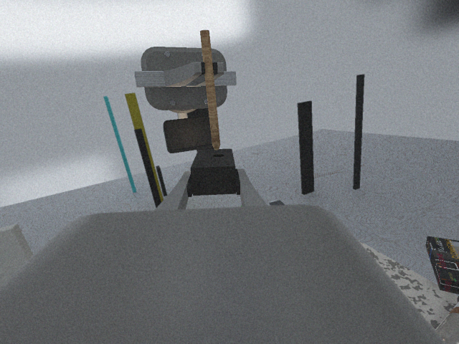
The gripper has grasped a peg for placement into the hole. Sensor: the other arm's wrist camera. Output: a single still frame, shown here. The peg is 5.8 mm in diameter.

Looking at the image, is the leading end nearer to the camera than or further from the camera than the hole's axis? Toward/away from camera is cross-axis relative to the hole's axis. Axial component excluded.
further
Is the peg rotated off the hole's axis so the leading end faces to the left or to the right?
right
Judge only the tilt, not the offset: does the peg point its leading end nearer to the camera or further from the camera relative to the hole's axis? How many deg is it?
1° further
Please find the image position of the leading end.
[216, 149]
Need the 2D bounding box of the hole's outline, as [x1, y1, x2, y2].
[212, 154, 224, 156]
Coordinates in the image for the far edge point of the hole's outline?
[218, 154]
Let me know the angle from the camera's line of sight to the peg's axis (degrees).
76
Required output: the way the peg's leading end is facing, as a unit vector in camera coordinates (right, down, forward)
[0.08, 0.94, 0.34]
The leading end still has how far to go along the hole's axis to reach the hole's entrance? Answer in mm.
1.6 mm
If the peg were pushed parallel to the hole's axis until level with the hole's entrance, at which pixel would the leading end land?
[216, 151]
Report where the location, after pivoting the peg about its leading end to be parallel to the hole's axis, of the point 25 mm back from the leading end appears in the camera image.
[215, 113]
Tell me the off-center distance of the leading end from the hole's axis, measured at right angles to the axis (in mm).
10.9
